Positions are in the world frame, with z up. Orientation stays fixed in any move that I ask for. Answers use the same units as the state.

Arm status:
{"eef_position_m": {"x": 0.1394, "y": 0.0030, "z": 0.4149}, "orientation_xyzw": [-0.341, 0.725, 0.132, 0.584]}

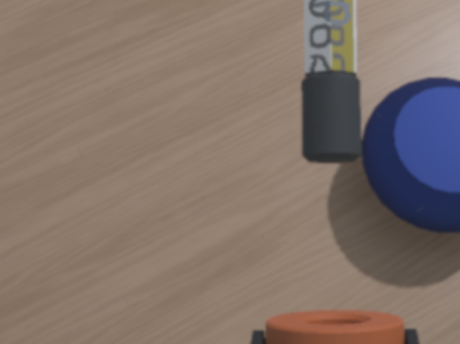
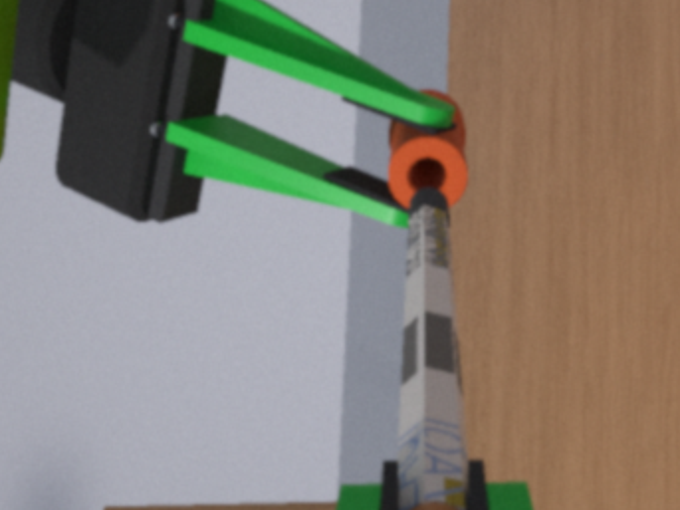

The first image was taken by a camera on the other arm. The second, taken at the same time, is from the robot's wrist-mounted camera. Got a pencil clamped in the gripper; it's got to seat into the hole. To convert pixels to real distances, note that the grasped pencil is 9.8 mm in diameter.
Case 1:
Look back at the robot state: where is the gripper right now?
{"x": 0.1394, "y": 0.0030, "z": 0.4149}
